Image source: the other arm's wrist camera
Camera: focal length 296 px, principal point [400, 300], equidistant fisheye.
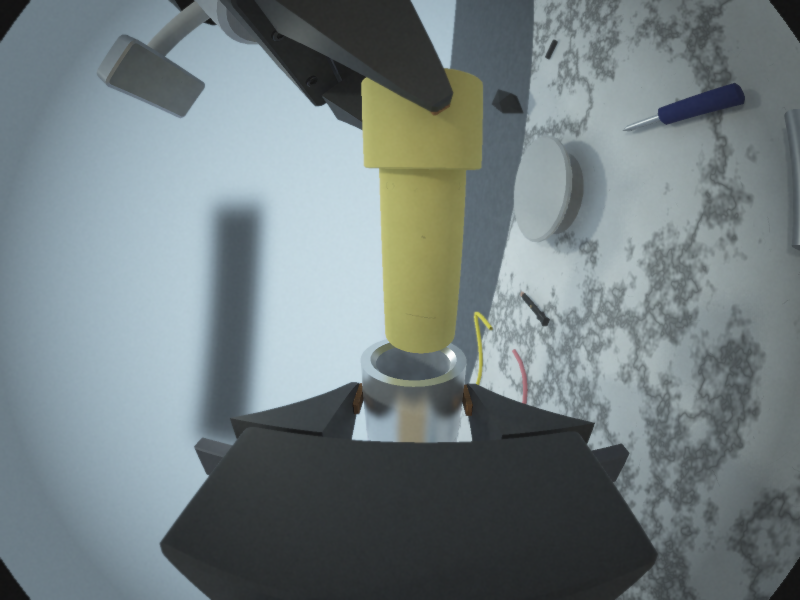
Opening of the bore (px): [413, 357]
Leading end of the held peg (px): [419, 331]
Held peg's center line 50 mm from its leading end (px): [422, 202]
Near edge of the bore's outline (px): [412, 377]
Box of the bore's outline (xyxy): [375, 341, 451, 377]
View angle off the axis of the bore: 62 deg
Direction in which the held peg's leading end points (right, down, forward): [0.01, 0.88, 0.47]
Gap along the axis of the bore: 7.2 mm
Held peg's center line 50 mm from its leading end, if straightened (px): [421, 200]
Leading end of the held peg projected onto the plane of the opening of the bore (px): [419, 348]

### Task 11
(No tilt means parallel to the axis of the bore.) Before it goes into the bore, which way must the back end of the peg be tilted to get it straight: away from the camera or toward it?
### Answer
The back end must be tilted 11° away from the camera.

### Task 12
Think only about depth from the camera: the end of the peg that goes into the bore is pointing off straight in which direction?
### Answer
Away from the camera

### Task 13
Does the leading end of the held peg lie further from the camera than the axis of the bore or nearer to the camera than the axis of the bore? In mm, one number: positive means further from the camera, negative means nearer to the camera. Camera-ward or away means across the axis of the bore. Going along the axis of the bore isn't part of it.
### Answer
+7.9

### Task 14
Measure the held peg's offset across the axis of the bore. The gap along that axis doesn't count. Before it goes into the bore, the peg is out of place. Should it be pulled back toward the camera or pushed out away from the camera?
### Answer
Pulled back

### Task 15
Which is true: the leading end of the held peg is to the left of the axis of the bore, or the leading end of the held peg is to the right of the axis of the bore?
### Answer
Right

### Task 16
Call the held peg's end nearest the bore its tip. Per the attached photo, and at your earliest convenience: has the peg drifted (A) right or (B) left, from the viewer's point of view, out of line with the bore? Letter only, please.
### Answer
A
